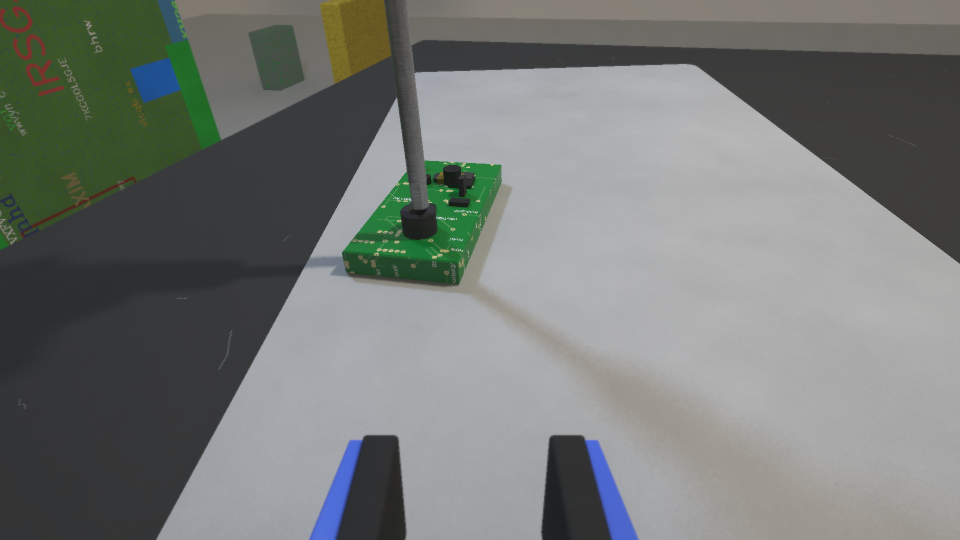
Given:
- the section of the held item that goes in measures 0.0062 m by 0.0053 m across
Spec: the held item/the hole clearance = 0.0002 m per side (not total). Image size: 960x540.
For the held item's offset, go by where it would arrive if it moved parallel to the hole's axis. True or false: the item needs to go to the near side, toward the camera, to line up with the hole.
False

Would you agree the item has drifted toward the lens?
Yes

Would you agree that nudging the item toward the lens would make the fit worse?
Yes

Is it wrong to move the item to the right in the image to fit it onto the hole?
Yes
